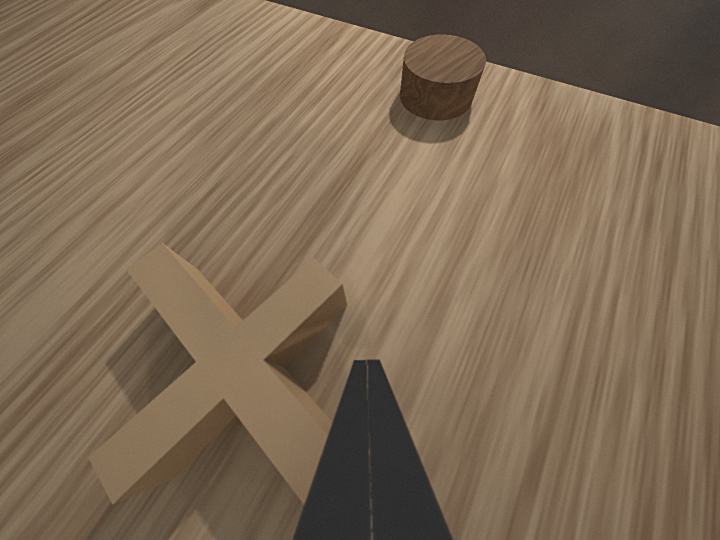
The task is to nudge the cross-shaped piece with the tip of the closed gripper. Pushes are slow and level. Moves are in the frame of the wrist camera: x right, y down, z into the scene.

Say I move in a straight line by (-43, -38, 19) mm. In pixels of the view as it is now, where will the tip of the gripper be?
(280, 276)

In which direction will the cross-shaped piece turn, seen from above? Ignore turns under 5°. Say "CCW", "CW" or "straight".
CCW

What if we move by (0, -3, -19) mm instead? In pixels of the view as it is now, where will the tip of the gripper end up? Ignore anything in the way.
(368, 372)
